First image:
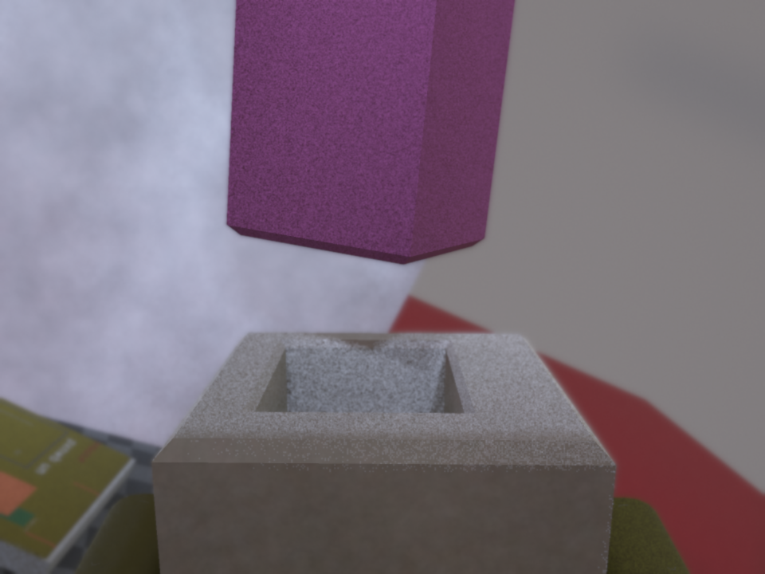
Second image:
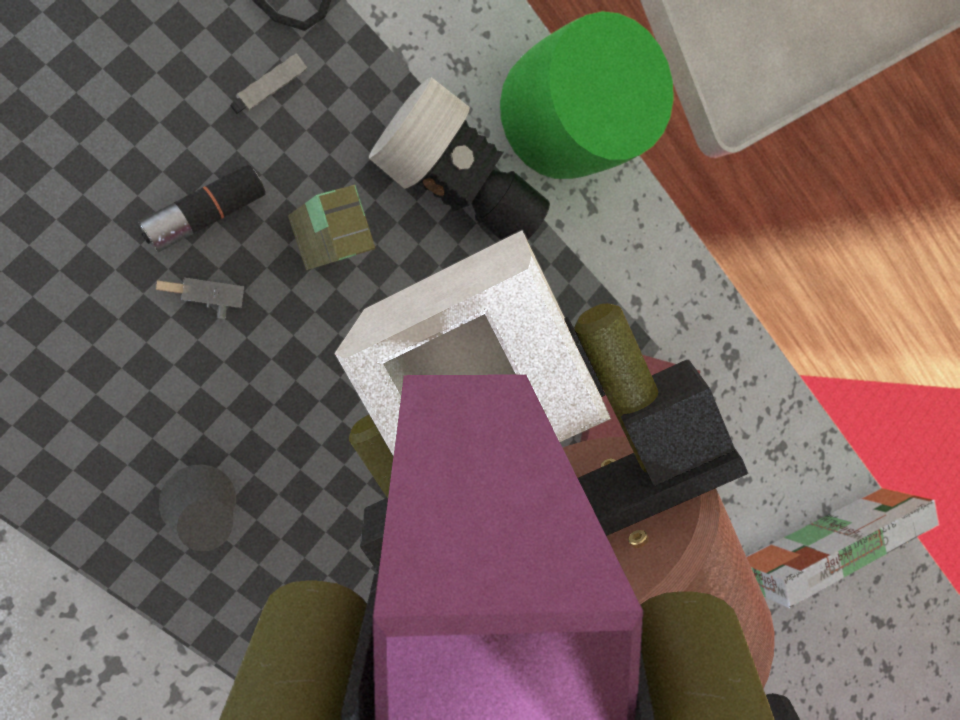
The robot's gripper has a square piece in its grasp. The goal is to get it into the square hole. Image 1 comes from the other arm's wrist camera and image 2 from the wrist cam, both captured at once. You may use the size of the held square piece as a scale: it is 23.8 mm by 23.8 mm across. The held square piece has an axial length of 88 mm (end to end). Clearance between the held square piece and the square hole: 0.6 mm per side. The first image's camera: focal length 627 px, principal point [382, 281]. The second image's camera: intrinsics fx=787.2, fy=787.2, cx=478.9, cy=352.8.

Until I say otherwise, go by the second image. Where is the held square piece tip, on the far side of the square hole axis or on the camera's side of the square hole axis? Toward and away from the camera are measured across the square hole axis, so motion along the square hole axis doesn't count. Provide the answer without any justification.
far side
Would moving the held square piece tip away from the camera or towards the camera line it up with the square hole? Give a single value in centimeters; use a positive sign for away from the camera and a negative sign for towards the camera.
-0.26
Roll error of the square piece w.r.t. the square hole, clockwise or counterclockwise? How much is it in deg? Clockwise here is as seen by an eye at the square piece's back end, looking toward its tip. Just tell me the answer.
clockwise, 27°
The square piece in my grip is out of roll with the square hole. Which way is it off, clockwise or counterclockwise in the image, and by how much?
Clockwise, by 27°.
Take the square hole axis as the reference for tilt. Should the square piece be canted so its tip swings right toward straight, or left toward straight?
Right
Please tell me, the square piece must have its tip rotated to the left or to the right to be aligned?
To the right.
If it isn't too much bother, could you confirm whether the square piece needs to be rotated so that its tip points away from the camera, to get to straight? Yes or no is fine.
No
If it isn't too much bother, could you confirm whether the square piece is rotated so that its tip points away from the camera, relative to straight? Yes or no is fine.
Yes
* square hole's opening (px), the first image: [362, 370]
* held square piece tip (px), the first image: [363, 241]
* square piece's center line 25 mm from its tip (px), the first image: [381, 31]
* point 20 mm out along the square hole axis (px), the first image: [362, 225]
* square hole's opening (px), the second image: [459, 389]
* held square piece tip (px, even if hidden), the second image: [464, 431]
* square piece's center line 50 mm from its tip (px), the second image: [480, 546]
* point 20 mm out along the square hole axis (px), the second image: [456, 421]
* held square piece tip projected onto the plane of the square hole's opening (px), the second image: [466, 400]
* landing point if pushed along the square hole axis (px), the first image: [363, 379]
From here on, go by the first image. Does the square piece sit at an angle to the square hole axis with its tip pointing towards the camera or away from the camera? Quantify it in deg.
towards, 1°
